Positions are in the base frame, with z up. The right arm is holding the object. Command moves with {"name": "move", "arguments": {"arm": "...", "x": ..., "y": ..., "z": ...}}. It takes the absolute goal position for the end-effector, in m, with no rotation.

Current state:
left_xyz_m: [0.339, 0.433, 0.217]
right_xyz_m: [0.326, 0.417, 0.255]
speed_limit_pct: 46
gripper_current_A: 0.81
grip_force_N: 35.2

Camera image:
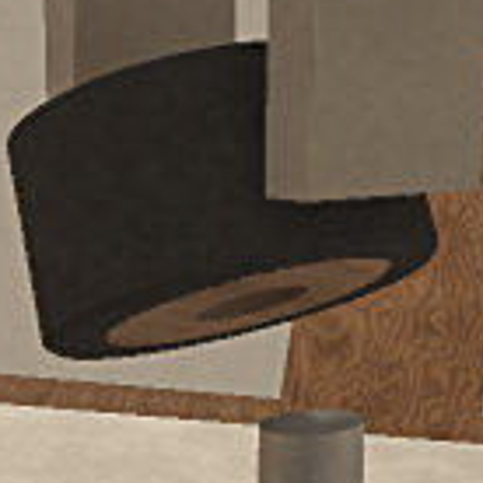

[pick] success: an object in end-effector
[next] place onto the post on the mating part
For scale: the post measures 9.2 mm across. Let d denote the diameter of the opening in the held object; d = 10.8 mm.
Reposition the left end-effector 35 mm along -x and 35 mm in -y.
{"name": "move", "arguments": {"arm": "left", "x": 0.304, "y": 0.398, "z": 0.217}}
